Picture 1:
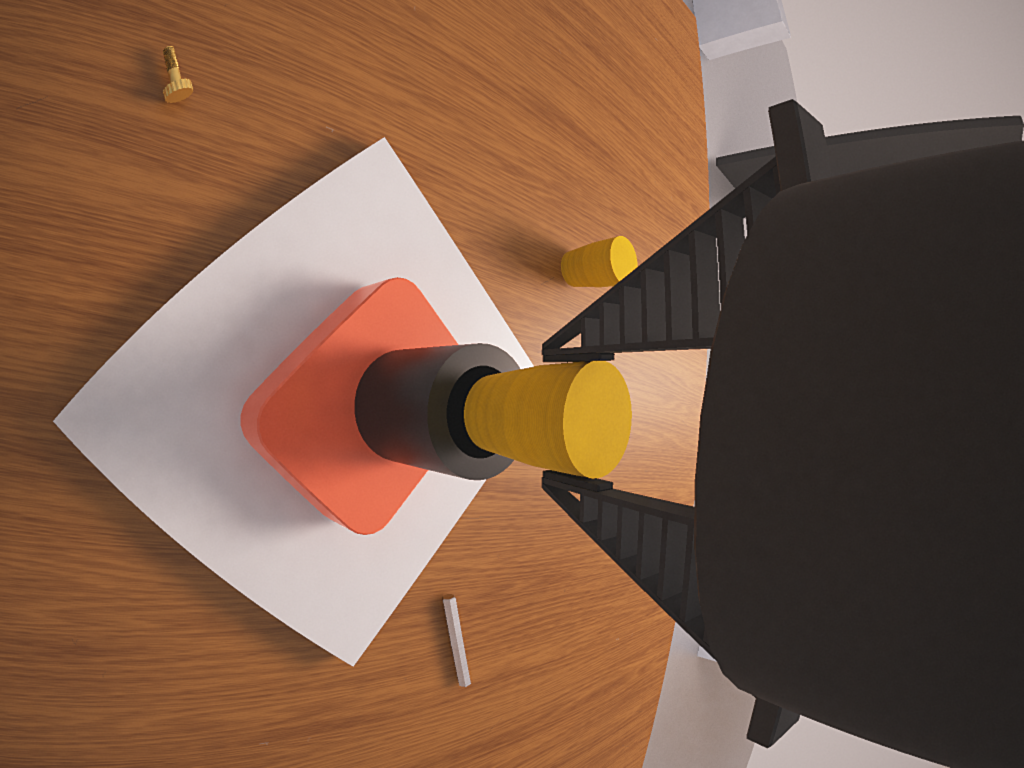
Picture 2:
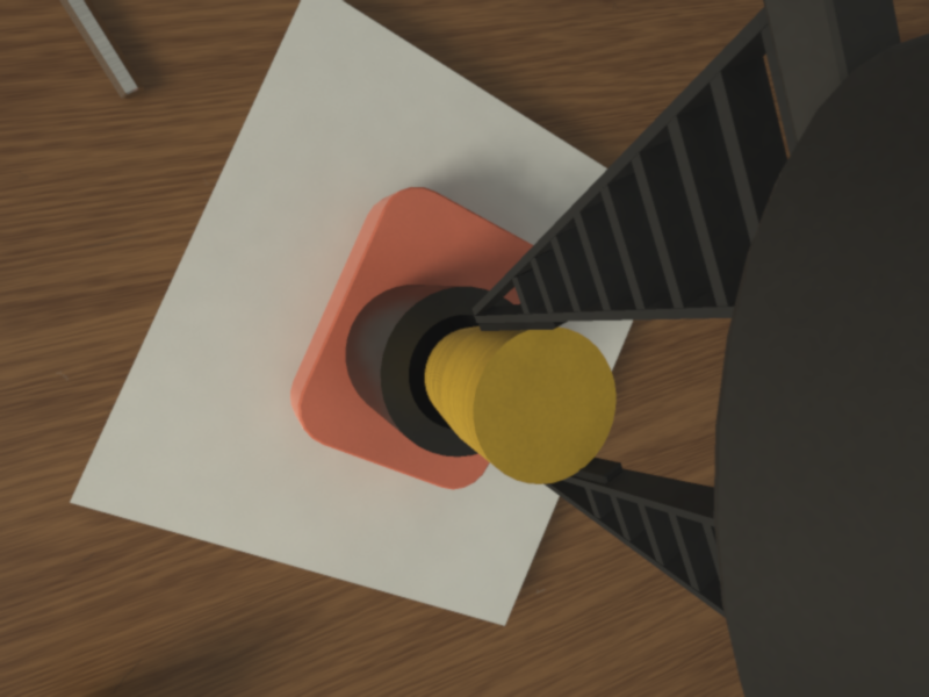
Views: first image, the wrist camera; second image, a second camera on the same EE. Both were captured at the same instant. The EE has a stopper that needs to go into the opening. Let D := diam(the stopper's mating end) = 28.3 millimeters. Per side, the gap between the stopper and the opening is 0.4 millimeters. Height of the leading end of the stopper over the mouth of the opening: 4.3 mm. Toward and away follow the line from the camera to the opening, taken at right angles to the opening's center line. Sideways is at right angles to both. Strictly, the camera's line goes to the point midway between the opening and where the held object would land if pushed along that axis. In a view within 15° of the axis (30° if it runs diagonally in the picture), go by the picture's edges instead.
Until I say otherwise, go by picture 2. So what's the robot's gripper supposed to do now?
It's lined up and straight, so push it straight in.
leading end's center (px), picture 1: (493, 412)
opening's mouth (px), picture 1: (483, 412)
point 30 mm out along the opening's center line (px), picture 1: (557, 417)
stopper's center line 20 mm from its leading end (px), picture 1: (542, 416)
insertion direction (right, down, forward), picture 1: [-0.70, -0.01, 0.71]
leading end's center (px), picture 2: (470, 375)
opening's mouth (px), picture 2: (464, 372)
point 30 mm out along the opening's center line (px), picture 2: (515, 392)
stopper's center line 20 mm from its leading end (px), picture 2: (504, 388)
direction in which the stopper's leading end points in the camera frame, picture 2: [-0.35, -0.11, 0.93]
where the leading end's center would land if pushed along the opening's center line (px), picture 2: (464, 372)
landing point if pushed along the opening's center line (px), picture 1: (483, 412)
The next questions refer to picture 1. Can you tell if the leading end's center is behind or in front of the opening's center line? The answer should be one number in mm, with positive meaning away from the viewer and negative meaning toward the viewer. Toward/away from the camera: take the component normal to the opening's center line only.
+0.1
